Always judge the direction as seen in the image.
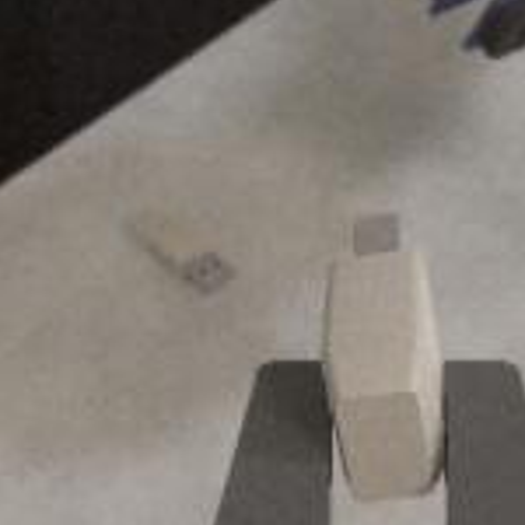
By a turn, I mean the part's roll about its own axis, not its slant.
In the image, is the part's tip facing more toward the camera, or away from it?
Away
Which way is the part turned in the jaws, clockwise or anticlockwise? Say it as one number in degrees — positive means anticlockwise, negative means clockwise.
9
